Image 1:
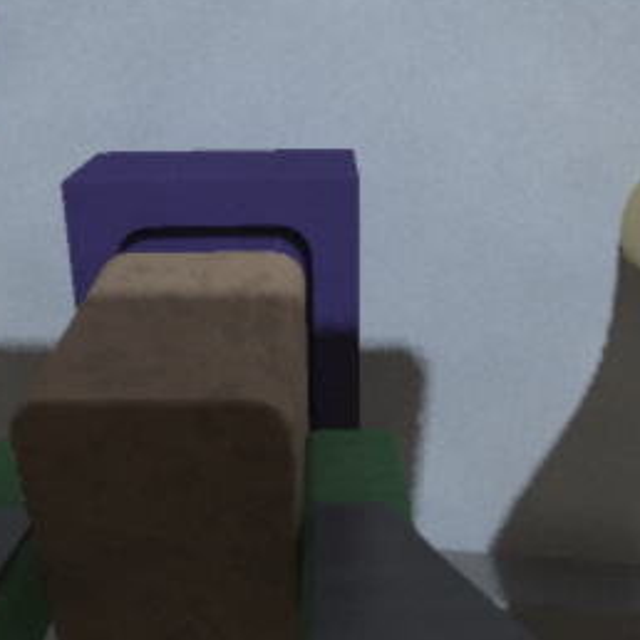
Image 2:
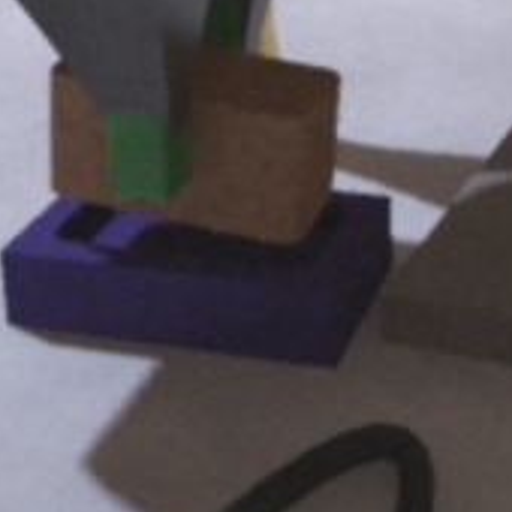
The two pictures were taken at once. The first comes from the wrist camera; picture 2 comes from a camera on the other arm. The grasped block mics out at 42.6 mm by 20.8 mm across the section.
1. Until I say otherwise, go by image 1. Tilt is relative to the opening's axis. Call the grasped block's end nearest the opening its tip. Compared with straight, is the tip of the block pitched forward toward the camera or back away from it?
The tip is pitched forward toward the camera.
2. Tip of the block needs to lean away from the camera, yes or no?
Yes
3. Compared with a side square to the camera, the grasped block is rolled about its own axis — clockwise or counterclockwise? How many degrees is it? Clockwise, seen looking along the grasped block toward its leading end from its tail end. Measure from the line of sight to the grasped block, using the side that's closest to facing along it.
Counterclockwise, 14°
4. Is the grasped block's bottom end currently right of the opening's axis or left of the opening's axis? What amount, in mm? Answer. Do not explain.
0 mm
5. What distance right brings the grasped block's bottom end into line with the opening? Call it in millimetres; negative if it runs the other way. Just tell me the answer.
0
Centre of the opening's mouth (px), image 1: [222, 397]
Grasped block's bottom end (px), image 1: [215, 417]
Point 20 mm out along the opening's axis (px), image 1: [192, 533]
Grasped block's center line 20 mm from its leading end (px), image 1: [176, 595]
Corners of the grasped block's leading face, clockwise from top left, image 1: [98, 251], [303, 250], [312, 553], [144, 554]
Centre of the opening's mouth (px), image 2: [201, 222]
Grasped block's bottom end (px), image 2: [192, 190]
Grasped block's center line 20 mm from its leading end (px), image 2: [197, 77]
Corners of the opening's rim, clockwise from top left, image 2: [45, 239], [107, 180], [351, 206], [310, 270]
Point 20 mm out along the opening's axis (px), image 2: [194, 107]
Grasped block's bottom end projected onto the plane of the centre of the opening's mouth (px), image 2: [194, 221]
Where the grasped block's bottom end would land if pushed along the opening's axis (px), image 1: [222, 388]
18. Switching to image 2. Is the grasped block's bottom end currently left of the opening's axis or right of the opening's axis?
Left
